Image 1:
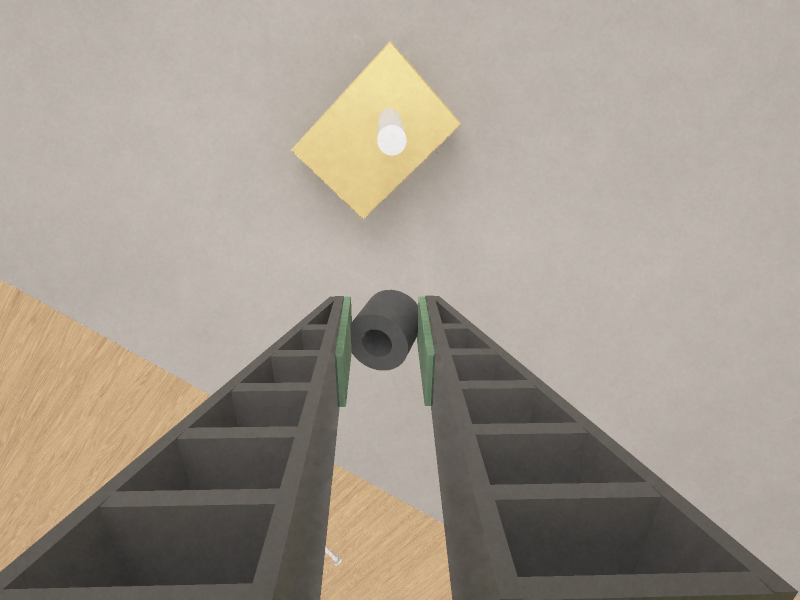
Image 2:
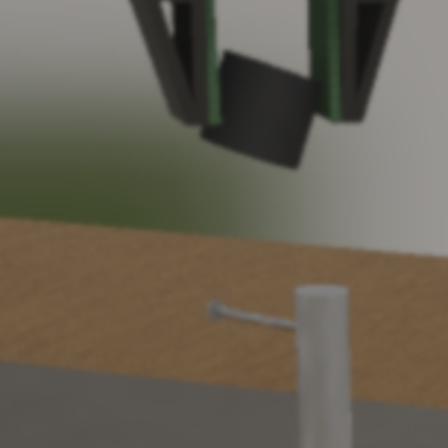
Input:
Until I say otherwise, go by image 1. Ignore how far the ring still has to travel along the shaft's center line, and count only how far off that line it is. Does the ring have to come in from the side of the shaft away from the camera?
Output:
Yes
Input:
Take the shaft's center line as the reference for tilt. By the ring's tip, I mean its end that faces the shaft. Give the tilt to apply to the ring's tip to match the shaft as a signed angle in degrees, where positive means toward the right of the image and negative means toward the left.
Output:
-19°
